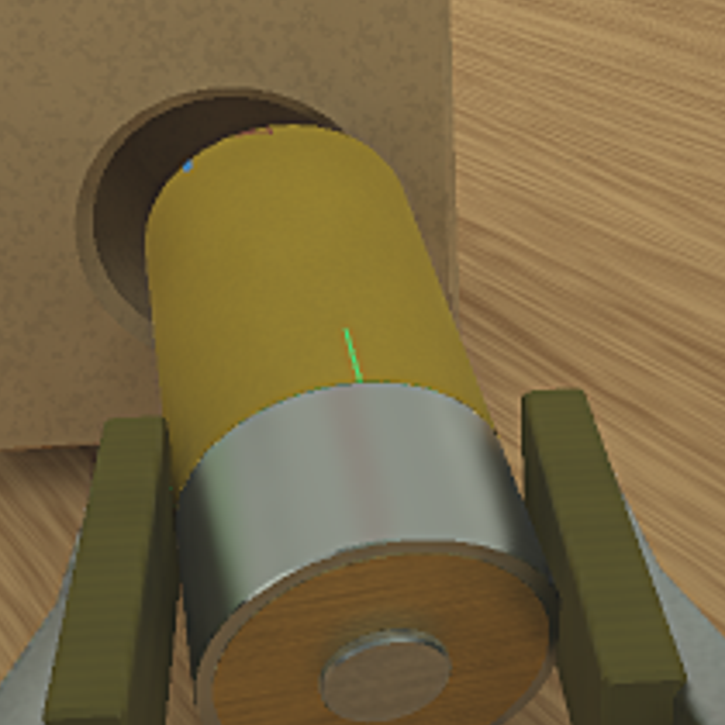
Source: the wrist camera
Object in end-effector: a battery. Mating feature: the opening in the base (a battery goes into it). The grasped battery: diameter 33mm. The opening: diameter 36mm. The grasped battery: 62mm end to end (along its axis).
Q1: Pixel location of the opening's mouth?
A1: (232, 233)

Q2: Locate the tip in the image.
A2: (278, 234)

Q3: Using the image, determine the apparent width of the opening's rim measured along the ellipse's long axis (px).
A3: 282

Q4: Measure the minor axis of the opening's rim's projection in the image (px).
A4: 251

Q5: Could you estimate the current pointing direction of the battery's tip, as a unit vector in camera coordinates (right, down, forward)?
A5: [-0.17, -0.53, 0.83]

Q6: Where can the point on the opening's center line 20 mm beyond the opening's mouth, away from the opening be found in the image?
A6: (225, 315)

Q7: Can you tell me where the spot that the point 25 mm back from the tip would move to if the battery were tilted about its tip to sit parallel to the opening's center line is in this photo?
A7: (276, 342)

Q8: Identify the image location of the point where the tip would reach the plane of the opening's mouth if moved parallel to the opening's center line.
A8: (278, 219)

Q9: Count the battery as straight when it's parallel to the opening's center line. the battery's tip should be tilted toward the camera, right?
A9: no

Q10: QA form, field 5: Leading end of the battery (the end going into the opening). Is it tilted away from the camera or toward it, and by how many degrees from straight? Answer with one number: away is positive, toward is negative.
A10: -10.6°

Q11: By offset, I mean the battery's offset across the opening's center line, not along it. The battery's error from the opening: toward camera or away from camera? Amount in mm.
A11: Toward camera, 2 mm.

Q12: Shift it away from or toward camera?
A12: Away

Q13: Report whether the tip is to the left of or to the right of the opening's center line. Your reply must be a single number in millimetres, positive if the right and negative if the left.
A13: 6

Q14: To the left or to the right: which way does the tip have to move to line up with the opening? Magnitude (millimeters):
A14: 6 mm left

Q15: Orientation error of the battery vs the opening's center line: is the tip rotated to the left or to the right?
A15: left

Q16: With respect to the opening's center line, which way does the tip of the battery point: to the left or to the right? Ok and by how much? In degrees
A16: 9.4 degrees left
